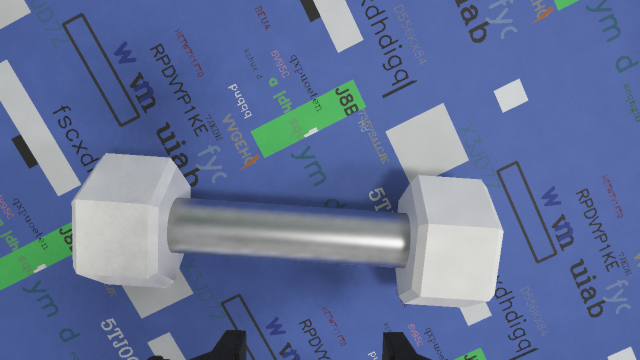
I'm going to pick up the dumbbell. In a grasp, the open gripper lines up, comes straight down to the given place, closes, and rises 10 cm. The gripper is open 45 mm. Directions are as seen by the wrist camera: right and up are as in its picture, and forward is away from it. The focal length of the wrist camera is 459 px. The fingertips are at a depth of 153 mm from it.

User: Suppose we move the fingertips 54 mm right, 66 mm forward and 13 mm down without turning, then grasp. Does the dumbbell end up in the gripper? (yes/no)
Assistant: no
